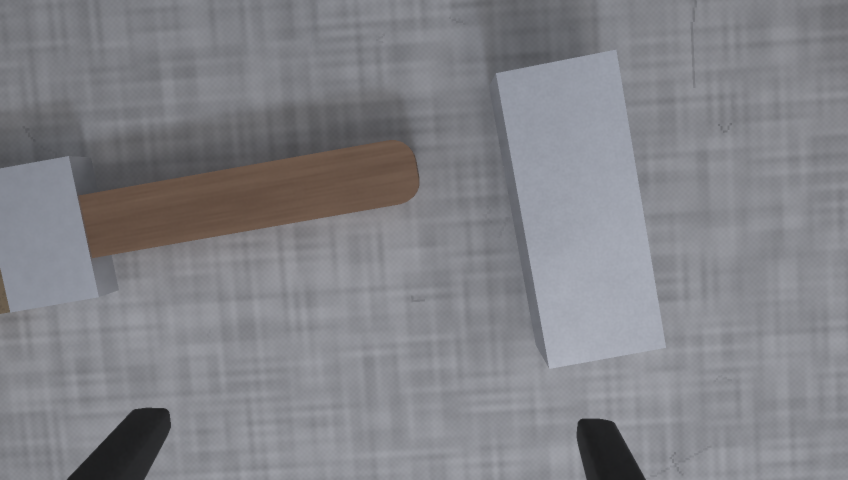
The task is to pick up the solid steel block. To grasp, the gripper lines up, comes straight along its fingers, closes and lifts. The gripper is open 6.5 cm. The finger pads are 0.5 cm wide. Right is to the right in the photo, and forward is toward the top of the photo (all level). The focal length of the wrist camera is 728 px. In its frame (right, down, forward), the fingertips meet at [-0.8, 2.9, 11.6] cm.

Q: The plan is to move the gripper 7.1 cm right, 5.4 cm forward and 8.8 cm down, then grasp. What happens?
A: A finger hits the solid steel block on the way in.

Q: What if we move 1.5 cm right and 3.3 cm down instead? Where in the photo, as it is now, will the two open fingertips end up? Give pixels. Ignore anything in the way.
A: [303, 367] and [622, 374]

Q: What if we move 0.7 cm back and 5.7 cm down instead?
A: [258, 368] and [530, 374]
